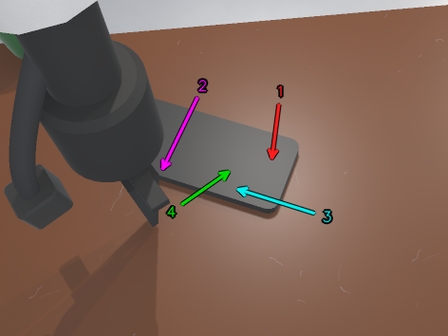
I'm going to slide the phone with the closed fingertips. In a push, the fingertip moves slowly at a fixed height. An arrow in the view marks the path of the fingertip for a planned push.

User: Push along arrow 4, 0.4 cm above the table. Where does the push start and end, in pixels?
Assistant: From [182, 204] to [228, 172]

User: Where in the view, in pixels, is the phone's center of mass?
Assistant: [207, 153]

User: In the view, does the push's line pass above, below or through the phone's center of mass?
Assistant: Below it

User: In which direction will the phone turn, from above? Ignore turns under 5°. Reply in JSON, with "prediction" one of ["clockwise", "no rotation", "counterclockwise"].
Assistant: {"prediction": "counterclockwise"}
